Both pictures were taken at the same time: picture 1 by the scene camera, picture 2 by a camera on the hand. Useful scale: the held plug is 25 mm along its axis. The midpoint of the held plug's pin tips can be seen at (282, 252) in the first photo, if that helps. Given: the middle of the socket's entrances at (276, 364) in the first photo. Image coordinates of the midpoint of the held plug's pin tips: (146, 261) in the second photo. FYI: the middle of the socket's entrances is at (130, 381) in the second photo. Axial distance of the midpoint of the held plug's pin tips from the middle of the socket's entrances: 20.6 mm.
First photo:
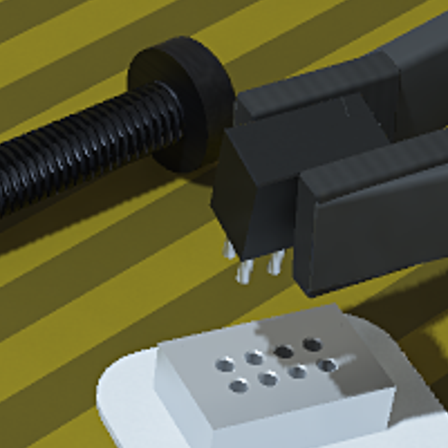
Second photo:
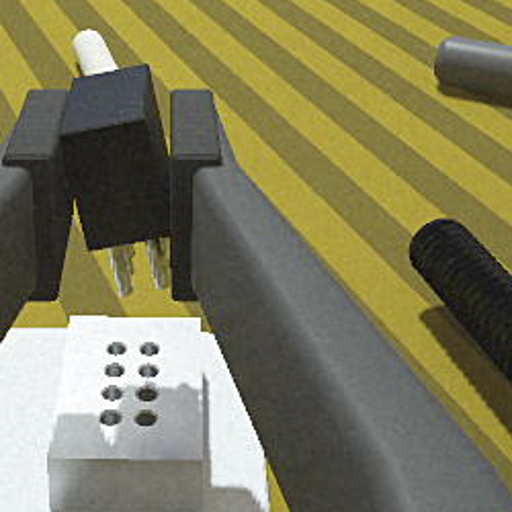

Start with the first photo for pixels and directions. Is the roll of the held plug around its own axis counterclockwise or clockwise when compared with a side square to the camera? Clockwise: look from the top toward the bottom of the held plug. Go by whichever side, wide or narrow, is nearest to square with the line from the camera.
counterclockwise
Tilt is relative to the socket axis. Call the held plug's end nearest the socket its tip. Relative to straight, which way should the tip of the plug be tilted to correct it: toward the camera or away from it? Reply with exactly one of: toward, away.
toward
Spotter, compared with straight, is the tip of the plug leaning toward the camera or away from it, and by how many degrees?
Away from the camera, 12.3°
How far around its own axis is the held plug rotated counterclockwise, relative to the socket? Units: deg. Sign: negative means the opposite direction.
+1.2
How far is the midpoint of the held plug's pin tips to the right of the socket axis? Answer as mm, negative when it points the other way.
-2.0
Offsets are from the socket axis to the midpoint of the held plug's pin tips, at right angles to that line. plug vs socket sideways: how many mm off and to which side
2.0 mm, left
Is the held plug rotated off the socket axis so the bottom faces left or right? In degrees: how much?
left, 2.8 deg
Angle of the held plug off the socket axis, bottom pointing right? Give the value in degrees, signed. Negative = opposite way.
-2.8
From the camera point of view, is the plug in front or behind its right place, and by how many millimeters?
Behind, 1.6 mm
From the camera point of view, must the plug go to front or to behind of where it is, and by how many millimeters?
To front, 1.6 mm
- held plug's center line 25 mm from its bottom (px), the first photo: (309, 139)
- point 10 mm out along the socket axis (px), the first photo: (284, 315)
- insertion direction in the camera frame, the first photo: [-0.04, 0.67, 0.75]
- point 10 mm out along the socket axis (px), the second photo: (129, 326)
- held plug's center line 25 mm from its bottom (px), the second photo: (106, 98)
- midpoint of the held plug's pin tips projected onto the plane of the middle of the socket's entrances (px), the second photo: (147, 378)
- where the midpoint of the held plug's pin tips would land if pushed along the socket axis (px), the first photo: (265, 355)
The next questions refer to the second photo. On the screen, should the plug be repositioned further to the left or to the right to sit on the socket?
It should be repositioned further to the left.
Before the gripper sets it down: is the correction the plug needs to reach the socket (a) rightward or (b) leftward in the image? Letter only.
b
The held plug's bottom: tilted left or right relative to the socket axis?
right
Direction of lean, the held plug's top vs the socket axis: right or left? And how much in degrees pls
left, 11.7 deg
